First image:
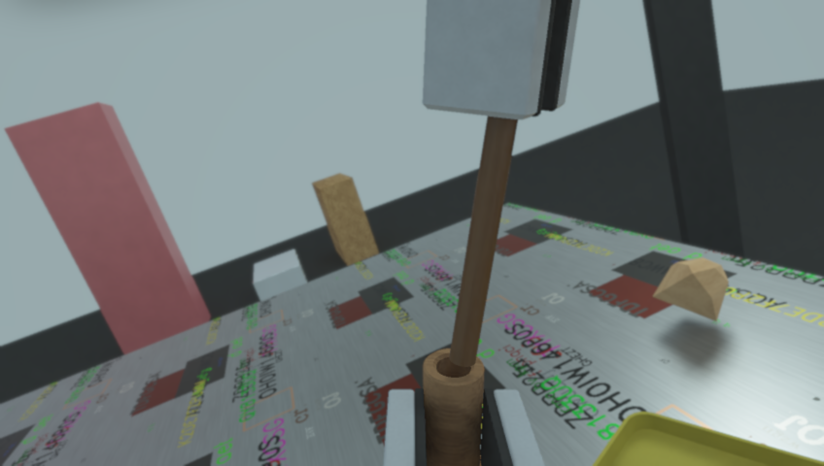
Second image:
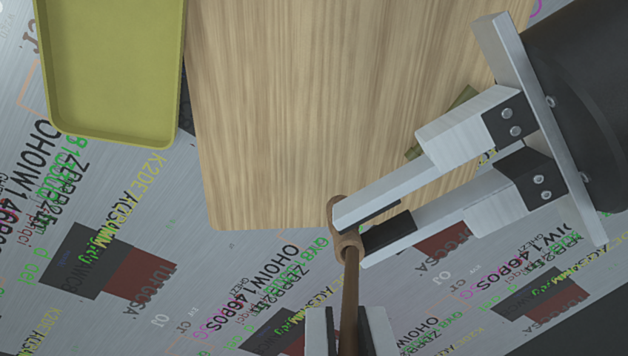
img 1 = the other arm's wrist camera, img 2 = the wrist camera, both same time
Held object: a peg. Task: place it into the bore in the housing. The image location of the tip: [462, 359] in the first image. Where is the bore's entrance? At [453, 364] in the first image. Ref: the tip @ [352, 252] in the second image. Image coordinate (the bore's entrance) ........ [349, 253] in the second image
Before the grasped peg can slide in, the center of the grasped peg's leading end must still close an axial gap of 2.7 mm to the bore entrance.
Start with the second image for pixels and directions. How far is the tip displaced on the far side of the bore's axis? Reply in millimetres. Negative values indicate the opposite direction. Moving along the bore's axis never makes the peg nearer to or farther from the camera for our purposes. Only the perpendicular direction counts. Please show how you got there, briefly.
The second image: tip at [352, 252], bore at [349, 253]
The first image: tip at [462, 359], bore at [453, 364]
Let g be the gap along the axis, d the offset away from the second image's camera, and s the offset to the right in the second image
s ≈ 1.2 mm
In the second image it looks -0.5 mm out along the axis: 0.5 g + 0.86 d - 0.01 s = -0.5
In the first image it looks 1.1 mm out along the axis: 0.81 g + 0.15 d - 0.56 s = 1.1
Solving: g = 2.6 mm, d = -2.1 mm
Answer: -2.1

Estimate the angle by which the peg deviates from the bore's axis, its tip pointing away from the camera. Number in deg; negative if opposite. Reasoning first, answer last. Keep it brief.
If it were straight, the peg would be seen about 30° from end-on
It's seen about 25° from end-on
Its rear end leans 30 - 25 = 5° closer to the camera, so its tip points farther from the camera
Answer: +5

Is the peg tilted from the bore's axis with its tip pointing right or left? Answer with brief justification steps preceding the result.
Tip at [352, 252]
50 mm back along its center line: [349, 326]
If it were straight, that would be at [371, 337]
The difference has a component of 19.5 px left
At about 3.41 px/mm, that's 19.5 / 3.41 = 5.7 mm
Its rear end leans asin(5.7 / 50) = 7° that way, so its tip points right
Answer: right
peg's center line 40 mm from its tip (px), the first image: [494, 169]
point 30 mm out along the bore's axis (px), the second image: [358, 296]
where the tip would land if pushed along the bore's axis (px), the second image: [351, 249]
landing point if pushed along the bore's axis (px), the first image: [462, 370]

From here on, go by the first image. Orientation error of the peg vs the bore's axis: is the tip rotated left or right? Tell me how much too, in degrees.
left, 7°

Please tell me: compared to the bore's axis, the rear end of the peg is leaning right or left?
right
